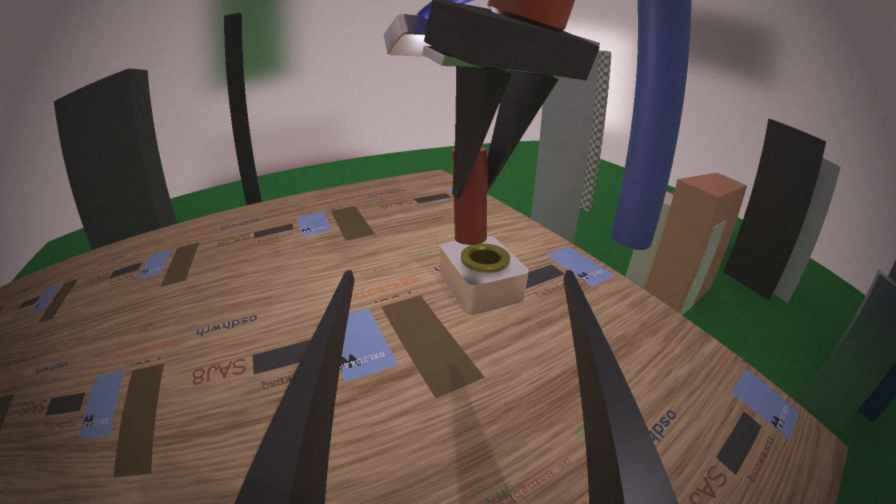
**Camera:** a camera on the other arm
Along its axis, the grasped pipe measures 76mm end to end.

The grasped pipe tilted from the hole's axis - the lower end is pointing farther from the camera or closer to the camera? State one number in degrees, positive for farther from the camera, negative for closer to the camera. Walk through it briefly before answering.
If it were straight, the grasped pipe would be seen about 63° from end-on
It's seen about 66° from end-on
Its top leans 66 - 63 = 3° farther from the camera, so its lower end points closer to the camera
=> -3

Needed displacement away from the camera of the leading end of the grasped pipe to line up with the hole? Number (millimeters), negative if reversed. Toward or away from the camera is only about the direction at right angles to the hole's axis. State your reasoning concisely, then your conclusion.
Lower end at (470, 238), hole at (485, 255)
Gap along the axis ≈ 19.2 mm
Pushed straight in, it lands at (469, 257)
Its miss has a component of 3.7 px closer to the camera
Scale that way ≈ 0.57 px/mm
Offset = 3.7 / 0.57 = 6.5 mm
=> 6.5
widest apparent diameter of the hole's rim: 31 px
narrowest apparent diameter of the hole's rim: 15 px
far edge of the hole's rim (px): (485, 247)
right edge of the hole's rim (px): (501, 256)
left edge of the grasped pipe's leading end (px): (454, 238)
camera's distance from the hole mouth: 29.8 cm
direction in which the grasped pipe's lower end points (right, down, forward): [0.04, 0.90, 0.44]
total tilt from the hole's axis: 5°
